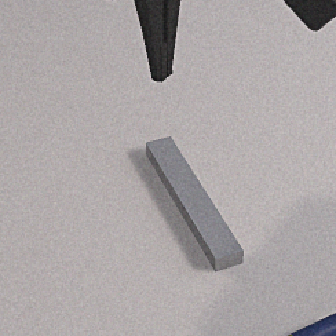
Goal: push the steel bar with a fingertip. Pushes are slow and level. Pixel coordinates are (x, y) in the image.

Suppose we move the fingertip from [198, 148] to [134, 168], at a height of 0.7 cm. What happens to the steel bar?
It slides, and turns counterclockwise by about 30° (seen from above).
